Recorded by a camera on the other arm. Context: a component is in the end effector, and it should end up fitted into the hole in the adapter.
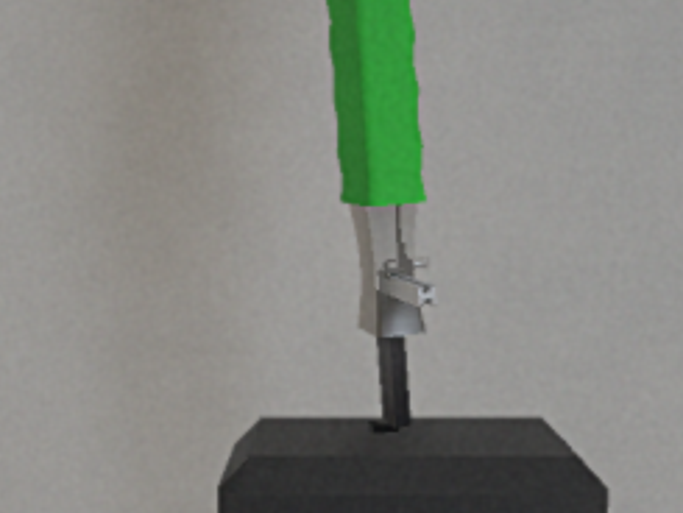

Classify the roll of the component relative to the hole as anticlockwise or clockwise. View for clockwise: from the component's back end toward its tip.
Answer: Anticlockwise
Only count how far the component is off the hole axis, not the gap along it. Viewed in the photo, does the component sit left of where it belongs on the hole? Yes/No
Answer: No
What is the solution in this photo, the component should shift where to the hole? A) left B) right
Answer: A
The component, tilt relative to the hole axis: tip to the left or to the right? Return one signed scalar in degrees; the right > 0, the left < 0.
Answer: 4
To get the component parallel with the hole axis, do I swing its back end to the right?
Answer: Yes
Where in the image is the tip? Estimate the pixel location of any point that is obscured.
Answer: [397, 422]
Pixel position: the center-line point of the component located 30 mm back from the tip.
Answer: [370, 43]
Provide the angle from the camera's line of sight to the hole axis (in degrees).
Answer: 80°
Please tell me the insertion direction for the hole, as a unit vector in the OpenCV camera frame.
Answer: [0.00, 1.00, 0.06]
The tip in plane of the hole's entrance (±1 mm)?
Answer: Yes
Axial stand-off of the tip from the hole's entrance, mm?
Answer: 0.2 mm
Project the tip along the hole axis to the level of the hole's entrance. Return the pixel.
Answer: [397, 425]
